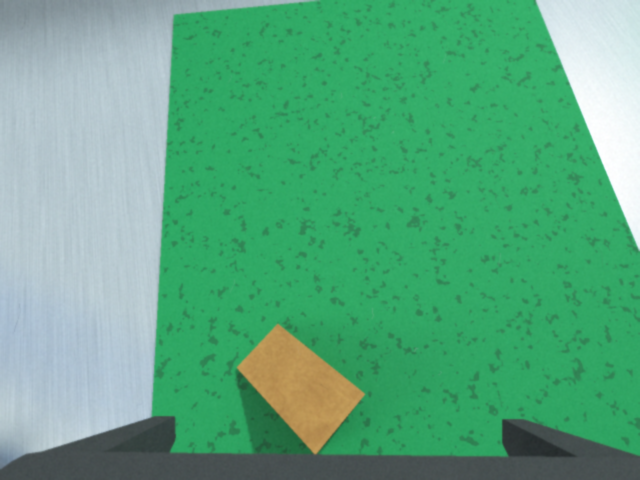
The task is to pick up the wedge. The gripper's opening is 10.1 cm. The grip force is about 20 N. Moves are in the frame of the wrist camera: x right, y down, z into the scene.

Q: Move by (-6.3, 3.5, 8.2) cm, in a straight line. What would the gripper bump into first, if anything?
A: The wedge
